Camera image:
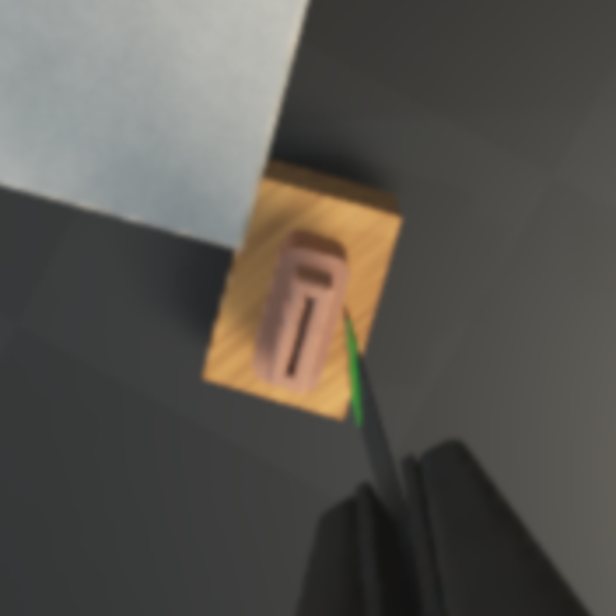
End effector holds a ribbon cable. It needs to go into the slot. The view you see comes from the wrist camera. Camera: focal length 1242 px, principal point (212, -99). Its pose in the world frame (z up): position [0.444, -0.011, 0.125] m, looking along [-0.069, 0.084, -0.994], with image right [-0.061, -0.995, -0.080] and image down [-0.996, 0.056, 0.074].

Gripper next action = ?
Swing the ribbon cable's rear end 6 degrees to the left, pivoting on its tip. Roll it 19 degrees clockwise, as seen from its rear end. Shift the ribbon cable 5 mm to the left and 2 mm further from the camera. Then slide it straight in.

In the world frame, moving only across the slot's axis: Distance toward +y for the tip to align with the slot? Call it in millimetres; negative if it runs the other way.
6

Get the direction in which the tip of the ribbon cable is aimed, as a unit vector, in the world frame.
[0.03, 0.10, -0.99]

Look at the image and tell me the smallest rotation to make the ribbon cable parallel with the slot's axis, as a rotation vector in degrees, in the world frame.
[-6, 2, 0]

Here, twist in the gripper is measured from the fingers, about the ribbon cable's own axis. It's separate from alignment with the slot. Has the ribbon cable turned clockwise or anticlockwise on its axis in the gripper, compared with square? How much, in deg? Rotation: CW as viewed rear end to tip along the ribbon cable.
29 degrees clockwise

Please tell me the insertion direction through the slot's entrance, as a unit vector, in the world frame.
[0.00, 0.00, -1.00]
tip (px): (347, 344)
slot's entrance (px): (300, 337)
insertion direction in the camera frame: [0.08, -0.07, 0.99]
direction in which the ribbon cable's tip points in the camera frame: [-0.02, -0.10, 0.99]
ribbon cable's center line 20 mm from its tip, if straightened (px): (352, 431)
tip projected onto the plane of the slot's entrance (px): (345, 325)
